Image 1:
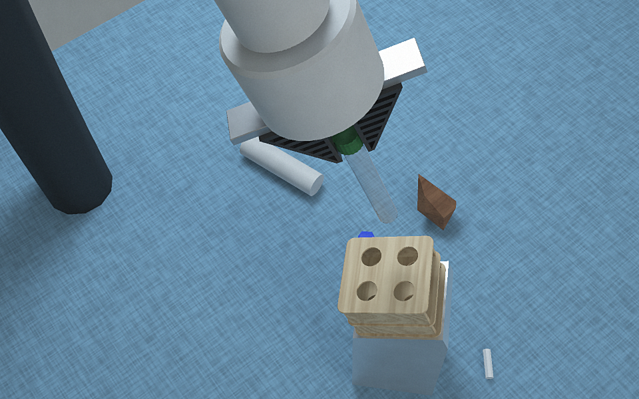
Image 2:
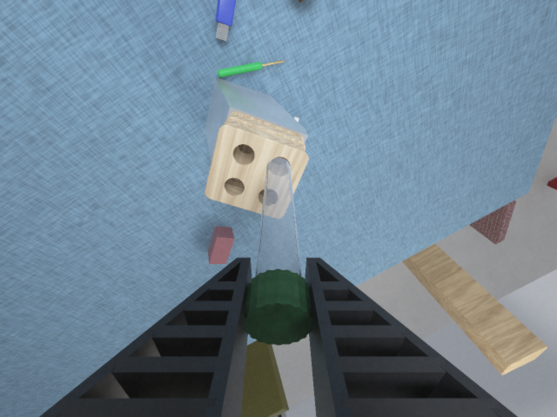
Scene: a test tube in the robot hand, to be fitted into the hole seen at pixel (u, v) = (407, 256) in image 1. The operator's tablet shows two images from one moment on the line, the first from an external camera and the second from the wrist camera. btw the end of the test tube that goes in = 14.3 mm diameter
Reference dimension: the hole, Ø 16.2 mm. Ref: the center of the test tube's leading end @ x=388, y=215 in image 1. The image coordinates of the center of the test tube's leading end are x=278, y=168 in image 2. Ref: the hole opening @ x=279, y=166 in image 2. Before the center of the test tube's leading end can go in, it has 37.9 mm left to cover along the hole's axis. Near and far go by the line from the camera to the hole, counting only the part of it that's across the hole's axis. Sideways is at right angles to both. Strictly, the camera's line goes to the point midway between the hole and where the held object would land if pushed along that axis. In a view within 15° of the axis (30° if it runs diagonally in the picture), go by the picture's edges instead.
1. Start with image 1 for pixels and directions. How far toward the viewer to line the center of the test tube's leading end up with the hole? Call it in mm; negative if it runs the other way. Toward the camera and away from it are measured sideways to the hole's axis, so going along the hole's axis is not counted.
15
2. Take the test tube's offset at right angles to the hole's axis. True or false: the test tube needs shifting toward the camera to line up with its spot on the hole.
True
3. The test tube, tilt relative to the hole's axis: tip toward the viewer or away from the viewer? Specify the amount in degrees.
0.0°
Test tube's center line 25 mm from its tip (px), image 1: x=379, y=197
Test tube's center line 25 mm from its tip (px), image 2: x=278, y=187
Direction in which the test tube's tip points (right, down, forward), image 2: [0.00, -0.53, 0.85]
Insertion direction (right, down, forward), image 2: [0.00, -0.53, 0.85]
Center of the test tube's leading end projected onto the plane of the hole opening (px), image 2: x=278, y=147
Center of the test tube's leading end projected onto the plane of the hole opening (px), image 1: x=401, y=239
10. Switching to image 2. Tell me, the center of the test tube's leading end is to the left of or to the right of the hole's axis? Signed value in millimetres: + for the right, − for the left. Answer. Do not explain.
-1
